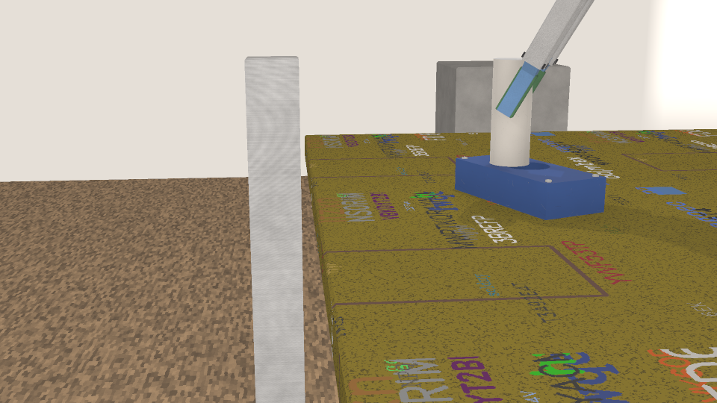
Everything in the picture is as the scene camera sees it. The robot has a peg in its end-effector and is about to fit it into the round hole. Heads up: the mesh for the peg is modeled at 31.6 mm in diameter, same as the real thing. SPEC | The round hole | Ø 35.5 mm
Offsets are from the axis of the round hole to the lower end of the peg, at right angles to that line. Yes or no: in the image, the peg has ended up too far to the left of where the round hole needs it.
Yes
